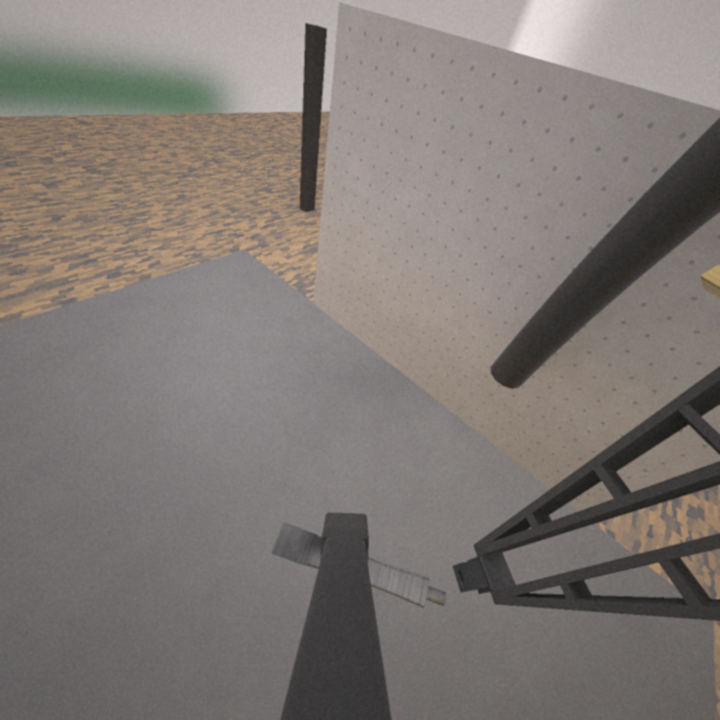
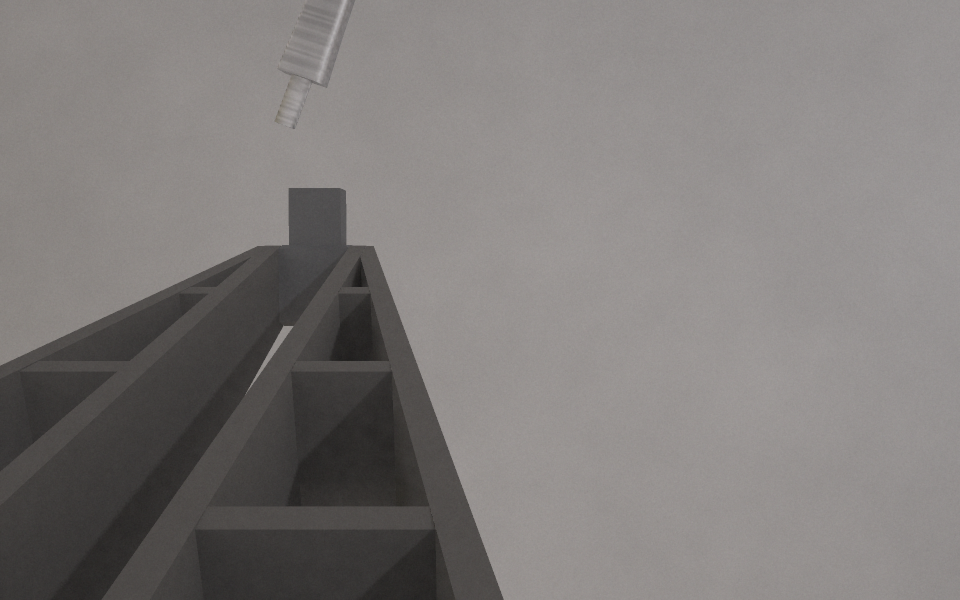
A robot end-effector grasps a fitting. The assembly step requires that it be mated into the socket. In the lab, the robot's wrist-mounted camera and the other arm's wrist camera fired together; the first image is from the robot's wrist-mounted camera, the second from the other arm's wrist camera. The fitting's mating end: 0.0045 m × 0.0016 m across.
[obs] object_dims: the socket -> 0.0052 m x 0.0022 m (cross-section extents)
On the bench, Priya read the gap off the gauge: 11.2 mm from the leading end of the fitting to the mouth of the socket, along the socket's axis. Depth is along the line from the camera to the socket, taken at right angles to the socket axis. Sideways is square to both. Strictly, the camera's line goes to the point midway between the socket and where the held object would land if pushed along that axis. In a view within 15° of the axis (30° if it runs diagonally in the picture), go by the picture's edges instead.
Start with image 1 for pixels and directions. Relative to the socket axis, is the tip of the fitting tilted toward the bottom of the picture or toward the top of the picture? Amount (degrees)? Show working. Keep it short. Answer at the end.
Tip at (444,599)
50 mm back along its center line: (323,554)
If it were straight, that would be at (317,623)
The difference has a component of 68.1 px toward the top of the picture
At about 3.76 px/mm, that's 68.1 / 3.76 = 18.1 mm
Its tail end leans asin(18.1 / 50) = 21° that way, so its tip points toward the bottom of the picture
=> 21° down
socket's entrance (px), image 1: (460,577)
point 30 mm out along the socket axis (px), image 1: (398,587)
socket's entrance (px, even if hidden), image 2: (317,189)
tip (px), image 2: (284,125)
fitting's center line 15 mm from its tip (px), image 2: (314,44)
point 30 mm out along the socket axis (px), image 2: (315,18)
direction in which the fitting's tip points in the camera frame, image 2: [-0.36, 0.93, 0.06]
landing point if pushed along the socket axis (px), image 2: (285,189)
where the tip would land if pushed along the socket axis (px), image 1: (467,594)
